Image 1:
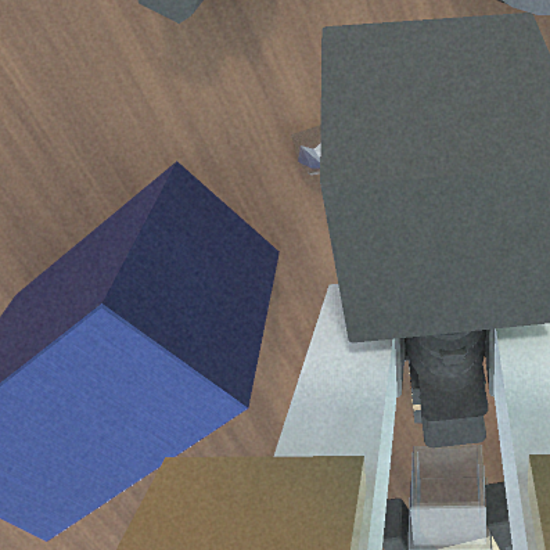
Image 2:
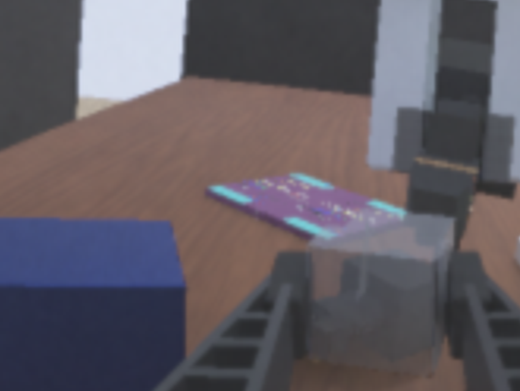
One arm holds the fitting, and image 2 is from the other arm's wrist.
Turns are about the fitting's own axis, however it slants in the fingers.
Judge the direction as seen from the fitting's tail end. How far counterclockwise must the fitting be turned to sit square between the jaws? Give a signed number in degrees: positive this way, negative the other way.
-6
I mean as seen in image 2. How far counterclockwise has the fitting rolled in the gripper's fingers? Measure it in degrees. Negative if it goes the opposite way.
-6
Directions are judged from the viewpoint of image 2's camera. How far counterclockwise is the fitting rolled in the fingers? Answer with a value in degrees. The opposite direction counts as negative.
-6
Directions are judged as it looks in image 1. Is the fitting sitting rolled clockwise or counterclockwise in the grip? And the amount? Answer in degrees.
6° counterclockwise
